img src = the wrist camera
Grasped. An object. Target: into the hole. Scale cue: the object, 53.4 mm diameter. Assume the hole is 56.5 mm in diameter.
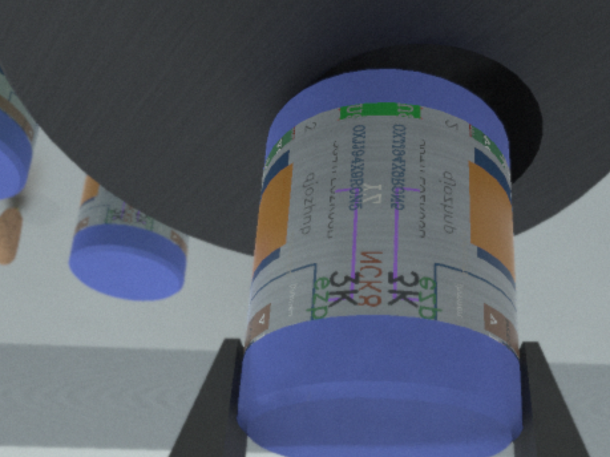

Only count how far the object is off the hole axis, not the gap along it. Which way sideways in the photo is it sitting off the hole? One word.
left

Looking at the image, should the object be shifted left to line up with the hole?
No
